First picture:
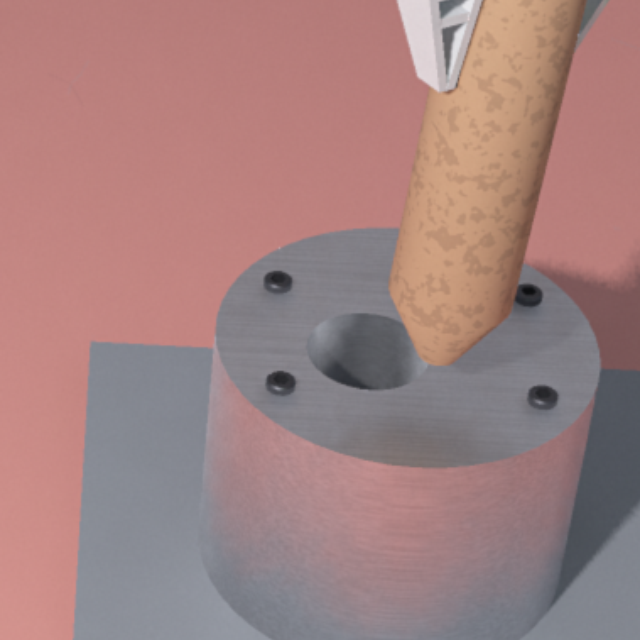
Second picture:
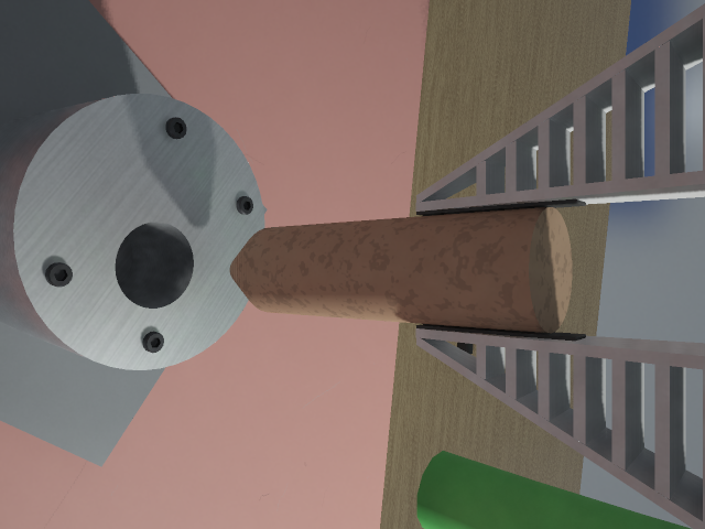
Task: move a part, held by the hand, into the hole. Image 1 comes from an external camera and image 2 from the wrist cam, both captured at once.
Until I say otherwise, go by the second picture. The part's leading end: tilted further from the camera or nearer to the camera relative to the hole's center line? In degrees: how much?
further, 1°

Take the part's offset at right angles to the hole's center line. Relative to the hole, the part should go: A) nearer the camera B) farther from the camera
A

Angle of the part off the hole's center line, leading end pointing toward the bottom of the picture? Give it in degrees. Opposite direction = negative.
5

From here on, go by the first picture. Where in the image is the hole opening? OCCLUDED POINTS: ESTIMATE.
[367, 351]

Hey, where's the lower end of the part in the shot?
[436, 354]

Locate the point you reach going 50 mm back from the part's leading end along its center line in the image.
[489, 119]

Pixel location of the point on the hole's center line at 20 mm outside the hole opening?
[378, 266]

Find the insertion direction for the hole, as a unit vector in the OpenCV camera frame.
[0.00, 0.78, 0.62]

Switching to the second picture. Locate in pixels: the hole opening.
[156, 265]

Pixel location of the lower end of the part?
[239, 270]

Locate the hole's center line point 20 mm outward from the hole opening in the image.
[202, 272]

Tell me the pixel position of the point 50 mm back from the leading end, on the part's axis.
[387, 270]

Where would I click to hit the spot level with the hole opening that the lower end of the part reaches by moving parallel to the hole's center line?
[213, 266]

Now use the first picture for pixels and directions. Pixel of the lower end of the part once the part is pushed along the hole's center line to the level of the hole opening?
[429, 404]

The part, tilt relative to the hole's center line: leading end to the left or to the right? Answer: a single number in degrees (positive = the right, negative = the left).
-3

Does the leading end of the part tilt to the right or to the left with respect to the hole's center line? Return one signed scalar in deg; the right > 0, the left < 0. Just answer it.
-3

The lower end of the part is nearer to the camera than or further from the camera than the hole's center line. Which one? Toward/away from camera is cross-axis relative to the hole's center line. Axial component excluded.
nearer
